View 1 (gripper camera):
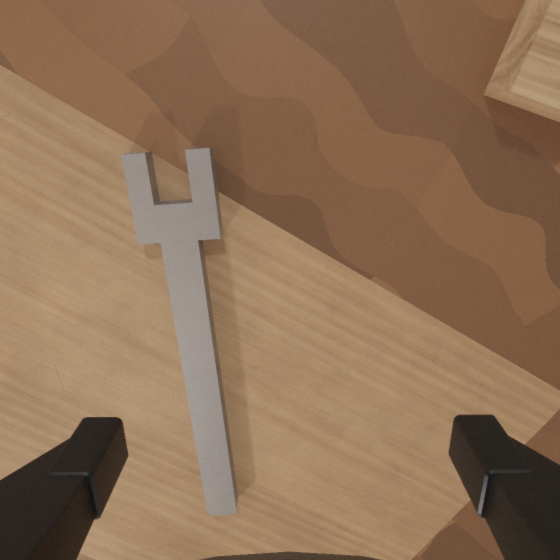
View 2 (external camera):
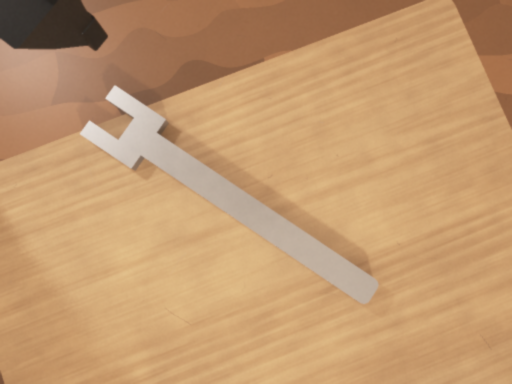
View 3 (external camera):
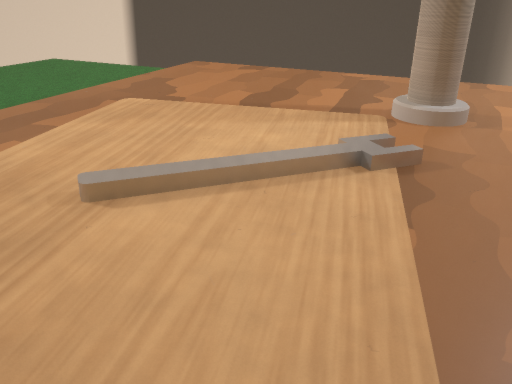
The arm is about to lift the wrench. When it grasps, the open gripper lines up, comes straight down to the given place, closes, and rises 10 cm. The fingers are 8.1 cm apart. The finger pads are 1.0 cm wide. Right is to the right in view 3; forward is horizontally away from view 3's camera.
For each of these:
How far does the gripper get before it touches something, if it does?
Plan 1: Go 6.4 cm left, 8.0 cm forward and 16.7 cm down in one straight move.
All the way
